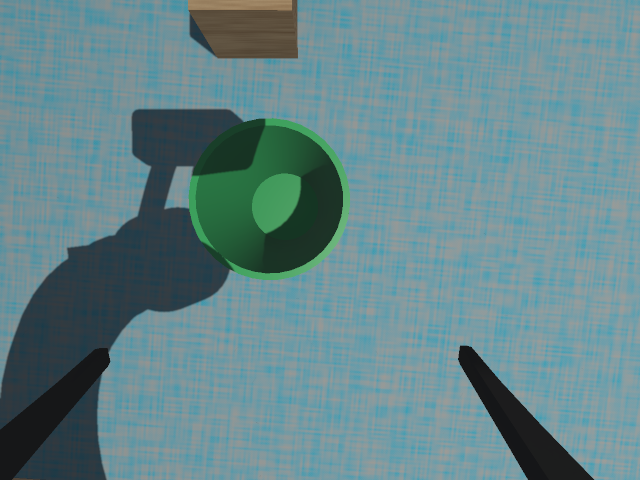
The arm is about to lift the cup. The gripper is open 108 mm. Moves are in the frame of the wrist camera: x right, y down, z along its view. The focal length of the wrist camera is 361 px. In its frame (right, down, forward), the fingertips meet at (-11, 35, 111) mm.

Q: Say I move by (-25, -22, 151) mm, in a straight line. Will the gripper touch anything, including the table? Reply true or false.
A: false
